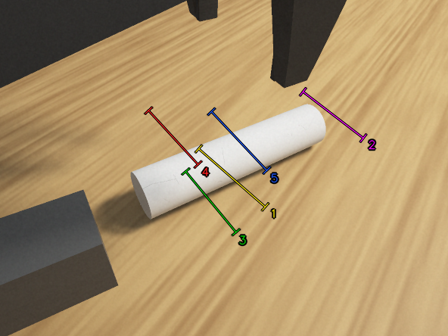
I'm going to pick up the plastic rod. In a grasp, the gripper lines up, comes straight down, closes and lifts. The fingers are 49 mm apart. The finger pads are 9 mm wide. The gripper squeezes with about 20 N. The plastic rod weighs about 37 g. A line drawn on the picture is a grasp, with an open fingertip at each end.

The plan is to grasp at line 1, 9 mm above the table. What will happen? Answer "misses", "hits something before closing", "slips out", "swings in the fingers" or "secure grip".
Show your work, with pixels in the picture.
Open fingertips: [198, 148] and [265, 206]
Way in: clear.
The fingers overlap it by 14 mm from their tips.
Width at the pads: 23 mm
Once gripped, the pads press on it head-on.
Weight: about 37 g
Center of mass: [235, 155], 10 mm horizontally from the middle of where it's gripped
The pads can hold that.
Answer: secure grip
